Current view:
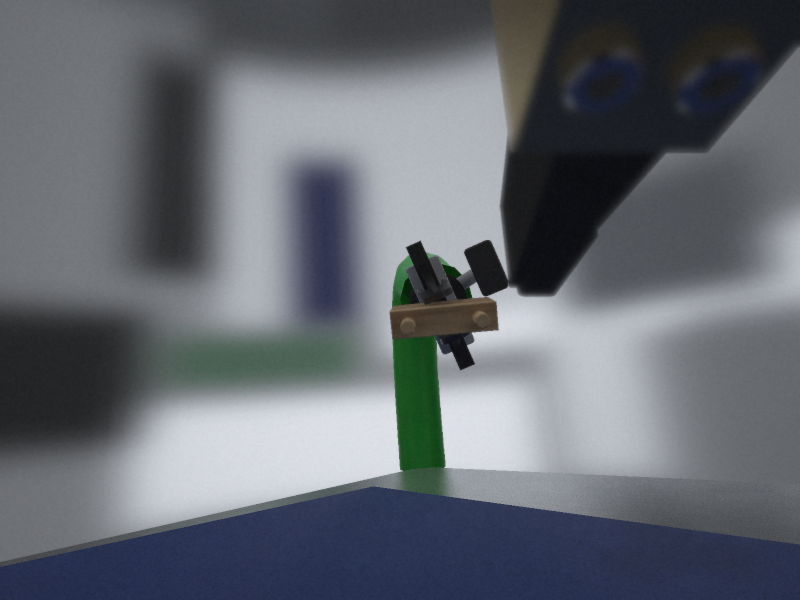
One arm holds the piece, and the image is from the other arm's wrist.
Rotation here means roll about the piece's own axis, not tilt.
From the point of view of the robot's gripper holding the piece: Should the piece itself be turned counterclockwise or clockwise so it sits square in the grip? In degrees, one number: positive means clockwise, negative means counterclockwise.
18
